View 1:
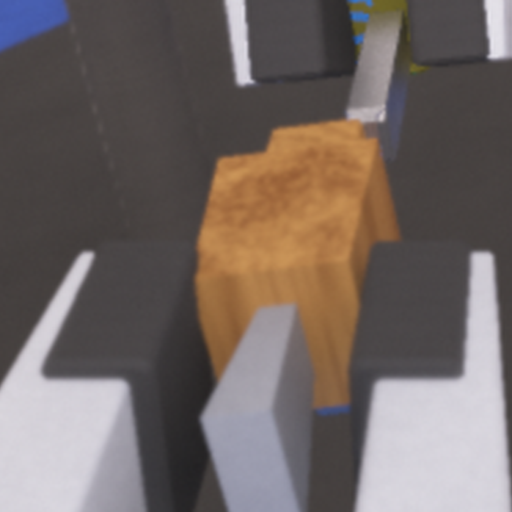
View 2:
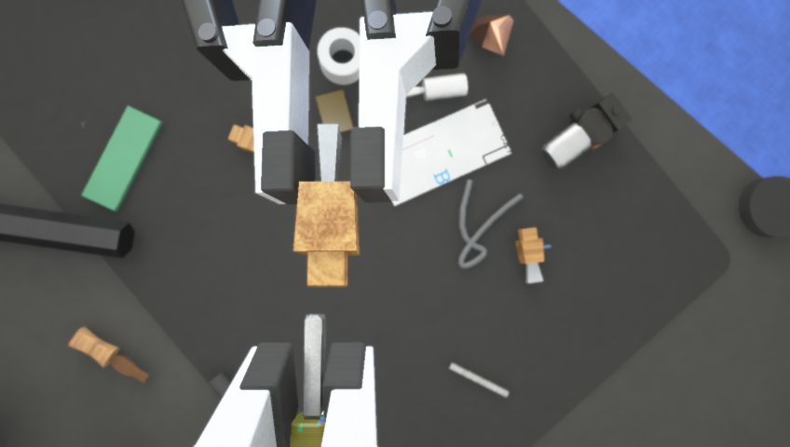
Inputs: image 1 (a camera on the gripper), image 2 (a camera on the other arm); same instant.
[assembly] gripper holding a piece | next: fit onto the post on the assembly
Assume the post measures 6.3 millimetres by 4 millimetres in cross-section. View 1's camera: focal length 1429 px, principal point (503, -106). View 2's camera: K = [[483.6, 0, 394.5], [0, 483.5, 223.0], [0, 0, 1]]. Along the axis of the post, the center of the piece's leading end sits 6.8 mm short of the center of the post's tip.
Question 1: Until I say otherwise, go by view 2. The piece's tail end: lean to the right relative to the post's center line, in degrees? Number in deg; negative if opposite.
0.0
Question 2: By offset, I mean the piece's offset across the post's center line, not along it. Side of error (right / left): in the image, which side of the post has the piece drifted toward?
Right
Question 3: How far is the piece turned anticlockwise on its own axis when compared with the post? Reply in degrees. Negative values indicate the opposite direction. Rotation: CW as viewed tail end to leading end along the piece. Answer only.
+2.1
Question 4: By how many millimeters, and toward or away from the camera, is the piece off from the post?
2 mm toward the camera.
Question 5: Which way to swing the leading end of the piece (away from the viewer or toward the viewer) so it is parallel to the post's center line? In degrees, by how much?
0.0 degrees
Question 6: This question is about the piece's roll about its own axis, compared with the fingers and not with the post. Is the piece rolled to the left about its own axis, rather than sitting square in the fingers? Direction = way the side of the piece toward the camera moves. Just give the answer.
No
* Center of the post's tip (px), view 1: (369, 141)
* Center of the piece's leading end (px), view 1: (328, 172)
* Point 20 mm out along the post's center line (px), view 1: (344, 263)
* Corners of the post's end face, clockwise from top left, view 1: (347, 117), (382, 113), (391, 164), (356, 168)
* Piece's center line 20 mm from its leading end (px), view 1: (295, 306)
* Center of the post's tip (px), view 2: (315, 314)
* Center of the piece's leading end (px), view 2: (328, 286)
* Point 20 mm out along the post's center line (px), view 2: (317, 232)
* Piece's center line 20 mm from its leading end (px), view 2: (329, 204)
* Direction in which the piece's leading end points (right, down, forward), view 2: [0.00, 0.99, -0.13]
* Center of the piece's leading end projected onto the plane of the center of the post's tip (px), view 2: (327, 315)
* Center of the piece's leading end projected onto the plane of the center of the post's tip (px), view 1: (337, 134)
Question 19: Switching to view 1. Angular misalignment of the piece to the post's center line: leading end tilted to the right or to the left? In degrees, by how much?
0.0 degrees
